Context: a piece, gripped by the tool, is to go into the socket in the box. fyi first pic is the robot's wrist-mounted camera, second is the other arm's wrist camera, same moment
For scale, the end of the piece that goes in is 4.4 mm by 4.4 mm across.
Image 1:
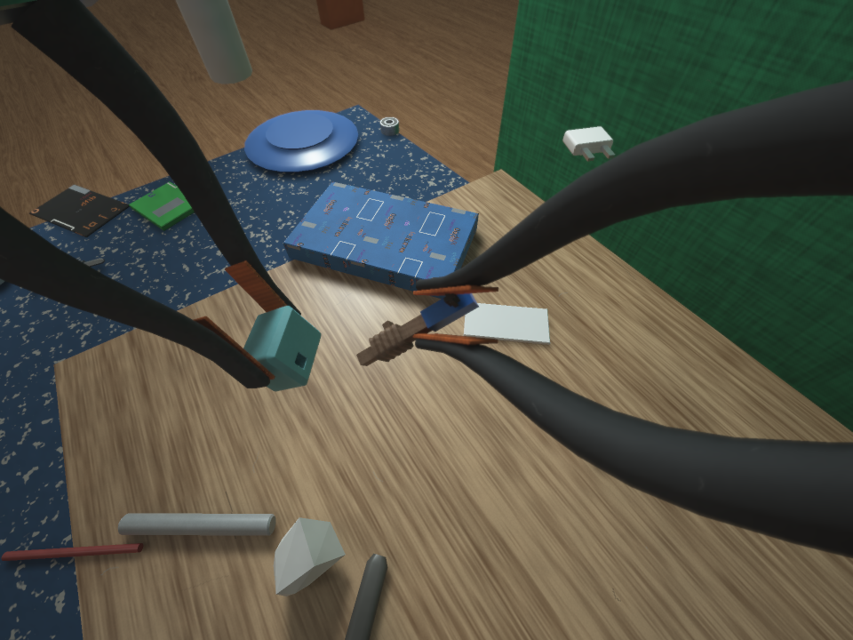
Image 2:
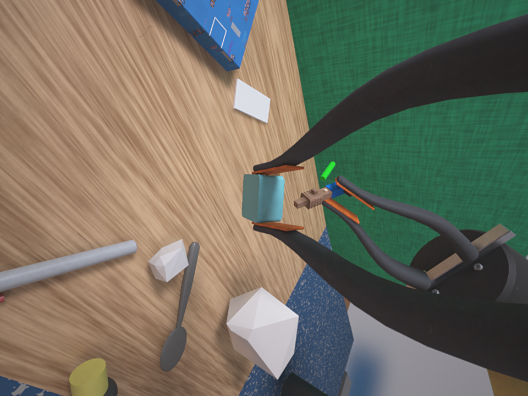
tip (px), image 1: [361, 360]
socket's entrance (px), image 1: [301, 360]
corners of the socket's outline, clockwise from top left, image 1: [298, 352], [307, 358], [303, 369], [295, 362]
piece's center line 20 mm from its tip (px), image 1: [407, 333]
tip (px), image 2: [295, 204]
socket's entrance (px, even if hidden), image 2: [272, 206]
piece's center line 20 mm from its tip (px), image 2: [319, 195]
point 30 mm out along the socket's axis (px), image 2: [311, 205]
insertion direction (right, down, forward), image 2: [-0.88, -0.01, -0.47]
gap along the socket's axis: 22.3 mm
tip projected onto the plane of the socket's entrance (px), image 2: [266, 205]
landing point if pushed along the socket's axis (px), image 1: [313, 371]
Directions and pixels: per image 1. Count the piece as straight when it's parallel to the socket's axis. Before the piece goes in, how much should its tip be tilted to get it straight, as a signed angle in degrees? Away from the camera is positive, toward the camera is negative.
+9.5°
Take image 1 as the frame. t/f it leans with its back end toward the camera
false
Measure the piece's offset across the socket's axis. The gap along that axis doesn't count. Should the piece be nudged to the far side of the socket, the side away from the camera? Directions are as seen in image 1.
No
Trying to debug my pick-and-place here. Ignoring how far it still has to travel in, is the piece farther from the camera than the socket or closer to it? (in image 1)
Farther
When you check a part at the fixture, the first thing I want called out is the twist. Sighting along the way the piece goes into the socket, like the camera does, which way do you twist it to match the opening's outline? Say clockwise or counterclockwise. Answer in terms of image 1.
clockwise
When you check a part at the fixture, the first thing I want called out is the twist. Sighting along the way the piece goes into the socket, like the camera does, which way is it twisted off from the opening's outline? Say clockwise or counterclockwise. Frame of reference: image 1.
counterclockwise
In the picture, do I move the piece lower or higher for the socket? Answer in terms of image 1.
Move it higher in the picture.
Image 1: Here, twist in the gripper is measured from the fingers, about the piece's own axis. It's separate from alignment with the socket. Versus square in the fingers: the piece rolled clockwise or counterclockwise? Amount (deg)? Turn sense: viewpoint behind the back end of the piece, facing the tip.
Unclear from this view: probably between 19.0° clockwise and 9.0° counterclockwise. I'd look again from closer, or from another side.
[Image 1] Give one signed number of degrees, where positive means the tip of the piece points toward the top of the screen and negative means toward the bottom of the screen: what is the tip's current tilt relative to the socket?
-16.1
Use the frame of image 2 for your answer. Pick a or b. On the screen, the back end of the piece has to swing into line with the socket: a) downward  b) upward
a
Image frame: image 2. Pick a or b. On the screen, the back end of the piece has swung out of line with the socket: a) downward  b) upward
b
